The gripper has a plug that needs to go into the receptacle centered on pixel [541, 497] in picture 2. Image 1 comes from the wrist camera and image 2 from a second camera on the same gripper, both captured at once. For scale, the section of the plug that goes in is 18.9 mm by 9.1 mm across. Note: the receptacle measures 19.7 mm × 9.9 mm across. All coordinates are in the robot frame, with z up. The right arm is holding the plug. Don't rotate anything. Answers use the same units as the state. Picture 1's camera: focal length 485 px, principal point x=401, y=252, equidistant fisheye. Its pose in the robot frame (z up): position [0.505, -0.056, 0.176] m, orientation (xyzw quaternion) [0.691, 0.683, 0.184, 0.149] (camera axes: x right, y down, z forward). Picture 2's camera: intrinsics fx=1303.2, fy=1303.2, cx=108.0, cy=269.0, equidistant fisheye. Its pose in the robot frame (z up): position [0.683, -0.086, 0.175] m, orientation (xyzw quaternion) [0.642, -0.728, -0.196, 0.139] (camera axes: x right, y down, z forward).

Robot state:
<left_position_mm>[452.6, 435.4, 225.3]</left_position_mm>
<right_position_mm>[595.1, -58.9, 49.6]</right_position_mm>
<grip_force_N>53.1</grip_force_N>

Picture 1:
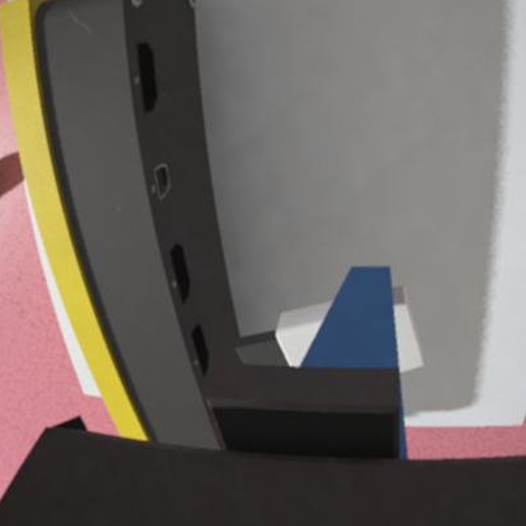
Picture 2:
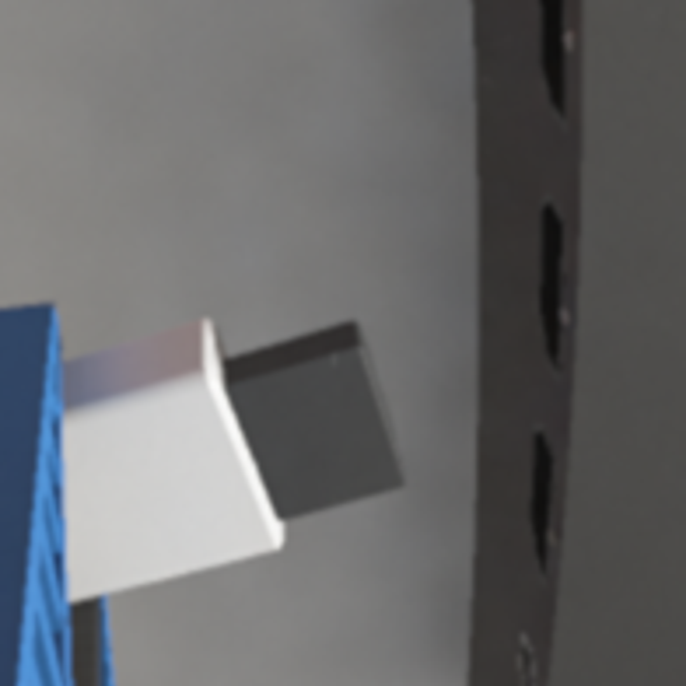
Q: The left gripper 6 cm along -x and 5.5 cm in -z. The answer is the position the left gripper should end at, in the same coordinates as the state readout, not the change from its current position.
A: [392.6, 435.4, 170.3]
